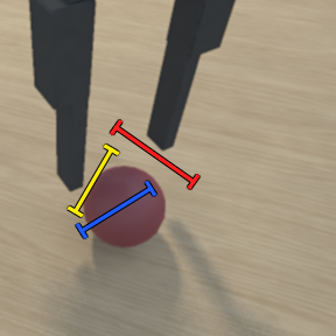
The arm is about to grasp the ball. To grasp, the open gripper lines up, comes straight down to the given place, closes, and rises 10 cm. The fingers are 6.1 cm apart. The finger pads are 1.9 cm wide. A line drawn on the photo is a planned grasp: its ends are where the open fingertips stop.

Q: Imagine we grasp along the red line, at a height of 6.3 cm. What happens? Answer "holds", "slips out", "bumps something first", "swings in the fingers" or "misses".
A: misses
